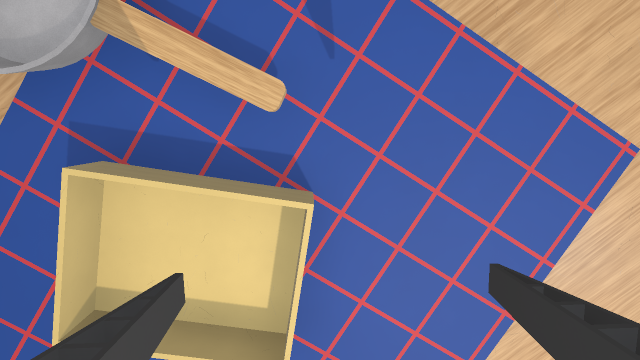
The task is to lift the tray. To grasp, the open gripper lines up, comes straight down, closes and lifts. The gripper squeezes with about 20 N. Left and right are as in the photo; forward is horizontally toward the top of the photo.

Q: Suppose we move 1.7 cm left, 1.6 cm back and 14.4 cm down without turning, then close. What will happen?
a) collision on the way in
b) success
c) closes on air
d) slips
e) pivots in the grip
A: b

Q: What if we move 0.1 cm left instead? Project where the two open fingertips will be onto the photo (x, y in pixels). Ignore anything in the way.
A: (181, 287) and (486, 278)

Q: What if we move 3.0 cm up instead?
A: (148, 334) and (540, 320)
